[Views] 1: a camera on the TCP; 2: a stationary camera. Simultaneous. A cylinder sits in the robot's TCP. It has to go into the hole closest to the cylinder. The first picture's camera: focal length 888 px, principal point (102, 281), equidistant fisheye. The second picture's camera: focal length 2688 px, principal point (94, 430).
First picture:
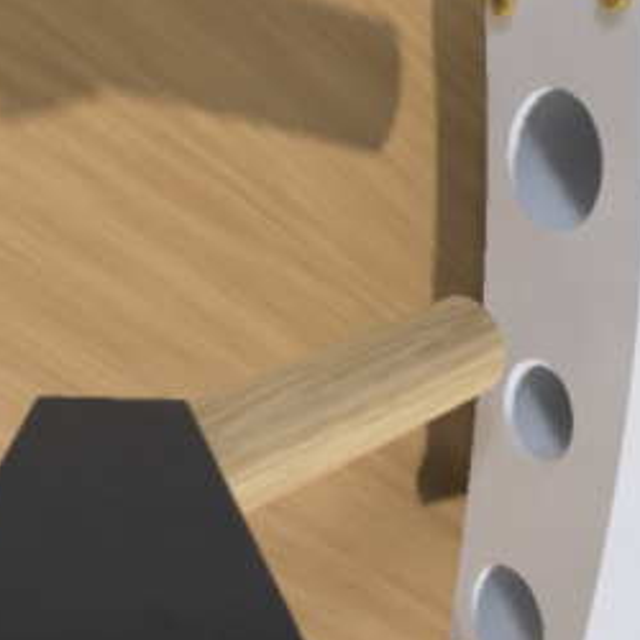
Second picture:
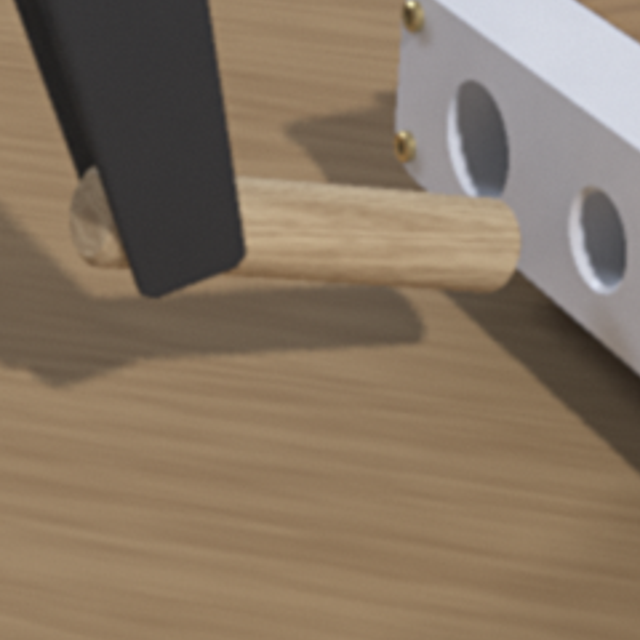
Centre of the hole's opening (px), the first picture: (537, 414)
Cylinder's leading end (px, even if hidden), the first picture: (470, 342)
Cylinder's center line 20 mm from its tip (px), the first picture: (383, 383)
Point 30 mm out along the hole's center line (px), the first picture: (378, 449)
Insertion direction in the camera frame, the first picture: [0.97, -0.10, 0.21]
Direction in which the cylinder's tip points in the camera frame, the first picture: [0.86, -0.24, 0.45]
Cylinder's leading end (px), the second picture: (496, 245)
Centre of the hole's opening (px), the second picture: (597, 239)
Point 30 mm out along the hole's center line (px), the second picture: (431, 272)
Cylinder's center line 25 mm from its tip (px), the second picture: (373, 236)
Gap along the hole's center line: 1.1 cm
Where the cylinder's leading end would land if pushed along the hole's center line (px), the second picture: (556, 234)
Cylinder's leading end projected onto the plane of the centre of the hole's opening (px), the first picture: (525, 332)
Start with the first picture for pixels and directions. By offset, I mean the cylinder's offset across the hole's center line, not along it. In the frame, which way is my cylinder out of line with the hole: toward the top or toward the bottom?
top
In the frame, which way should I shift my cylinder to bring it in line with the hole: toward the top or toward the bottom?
bottom
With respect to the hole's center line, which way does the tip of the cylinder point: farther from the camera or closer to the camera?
Farther
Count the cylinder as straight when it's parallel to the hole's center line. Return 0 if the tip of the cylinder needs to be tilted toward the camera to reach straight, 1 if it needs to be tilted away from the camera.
0
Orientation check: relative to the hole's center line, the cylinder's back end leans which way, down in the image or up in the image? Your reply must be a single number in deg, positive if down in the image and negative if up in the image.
11.3
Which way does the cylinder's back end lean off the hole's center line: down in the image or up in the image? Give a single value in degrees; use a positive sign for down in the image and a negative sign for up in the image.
11.3
